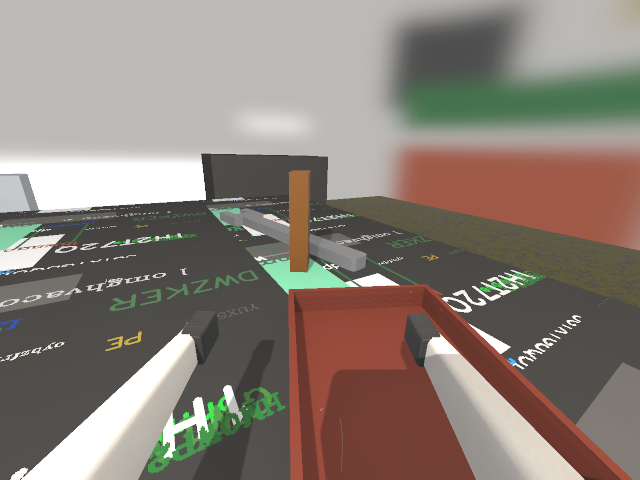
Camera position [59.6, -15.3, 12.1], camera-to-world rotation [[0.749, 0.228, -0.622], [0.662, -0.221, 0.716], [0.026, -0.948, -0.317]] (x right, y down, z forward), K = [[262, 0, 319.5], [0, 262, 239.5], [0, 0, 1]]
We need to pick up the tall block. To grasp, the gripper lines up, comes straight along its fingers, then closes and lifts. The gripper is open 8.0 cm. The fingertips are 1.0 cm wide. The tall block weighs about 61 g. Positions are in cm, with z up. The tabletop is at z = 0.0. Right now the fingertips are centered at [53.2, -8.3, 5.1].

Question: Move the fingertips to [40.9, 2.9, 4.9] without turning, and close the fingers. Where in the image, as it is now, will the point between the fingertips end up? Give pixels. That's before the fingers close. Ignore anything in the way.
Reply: [299, 226]

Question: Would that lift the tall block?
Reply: Yes.

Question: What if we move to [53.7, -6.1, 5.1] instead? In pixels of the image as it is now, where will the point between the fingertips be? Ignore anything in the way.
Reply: [352, 308]
